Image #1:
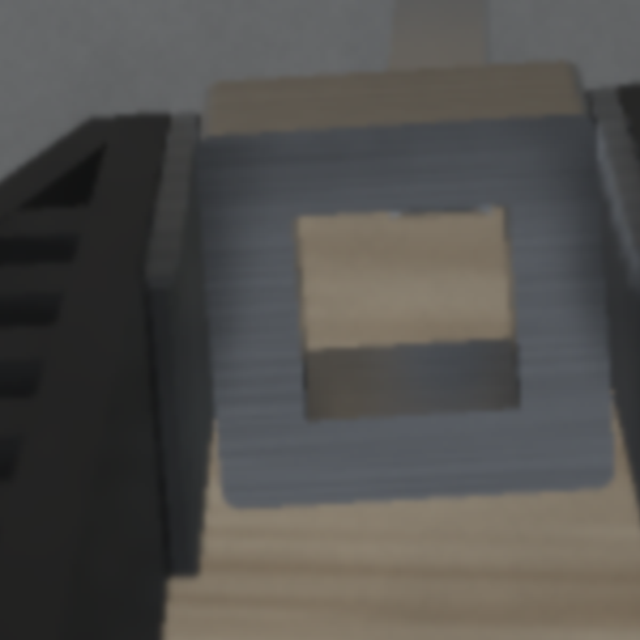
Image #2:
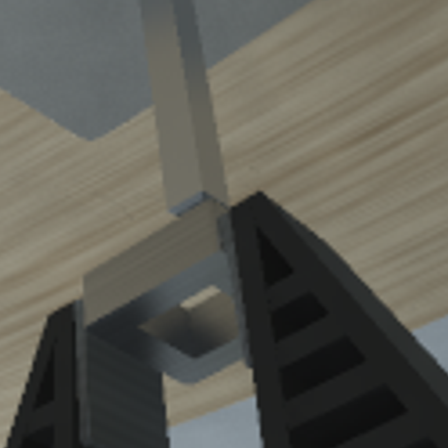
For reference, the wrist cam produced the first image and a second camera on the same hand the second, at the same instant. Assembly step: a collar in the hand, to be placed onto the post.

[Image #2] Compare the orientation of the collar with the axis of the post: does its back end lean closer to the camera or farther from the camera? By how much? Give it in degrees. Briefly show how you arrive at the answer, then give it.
If it were straight, the collar would be seen about 59° from end-on
It's seen about 54° from end-on
Its back end leans 59 - 54 = 5° closer to the camera, so its leading end points farther from the camera
Final answer: Closer, 5°

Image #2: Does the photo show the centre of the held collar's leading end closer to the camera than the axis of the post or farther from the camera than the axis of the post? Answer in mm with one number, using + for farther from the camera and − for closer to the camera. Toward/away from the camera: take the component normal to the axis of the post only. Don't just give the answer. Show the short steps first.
Image #2: leading end at [195, 272], post at [199, 213]
Image #1: leading end at [402, 247], post at [437, 176]
Let g be the gap along the axis, d the offset away from image #2's camera, and s the offset to the right in image #2
s ≈ -1.6 mm
In image #2 it looks 7.7 mm out along the axis: 0.83 g + 0.56 d = 7.7
In image #1 it looks 4.1 mm out along the axis: 0.46 g + 0.79 d + 0.41 s = 4.1
Solving: g = 8.6 mm, d = 1.0 mm
Final answer: 1.0

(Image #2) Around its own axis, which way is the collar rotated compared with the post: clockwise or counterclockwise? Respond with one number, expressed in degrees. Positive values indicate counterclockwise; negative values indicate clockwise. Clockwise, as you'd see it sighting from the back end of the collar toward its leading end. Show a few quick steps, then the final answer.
Across its leading end, its midline runs from [132, 308] to [262, 233]
Matched to the post, that would run from [133, 308] to [261, 232]
So it's rolled about 1° clockwise
Final answer: -1

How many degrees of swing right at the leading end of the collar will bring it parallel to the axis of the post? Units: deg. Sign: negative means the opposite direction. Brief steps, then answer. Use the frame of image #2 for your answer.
Leading end at [195, 272]
10 mm back along its center line: [204, 334]
If it were straight, that would be at [204, 339]
The difference has a component of 1.2 px right
At about 7.94 px/mm, that's 1.2 / 7.94 = 0.2 mm
Its back end leans asin(0.2 / 10) = 1° that way, so its leading end points left
Final answer: 1

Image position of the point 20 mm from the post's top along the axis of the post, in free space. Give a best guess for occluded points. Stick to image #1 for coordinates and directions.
[429, 354]

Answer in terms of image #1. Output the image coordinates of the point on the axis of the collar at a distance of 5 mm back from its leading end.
[405, 286]

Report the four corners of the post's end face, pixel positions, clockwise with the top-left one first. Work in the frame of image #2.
[174, 214], [202, 199], [223, 212], [196, 227]

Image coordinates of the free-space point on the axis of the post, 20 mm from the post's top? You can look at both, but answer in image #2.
[217, 343]

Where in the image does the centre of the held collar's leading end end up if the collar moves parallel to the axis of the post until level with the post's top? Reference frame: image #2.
[188, 219]

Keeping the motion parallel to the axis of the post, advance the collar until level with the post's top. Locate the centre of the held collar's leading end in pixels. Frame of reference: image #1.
[407, 177]
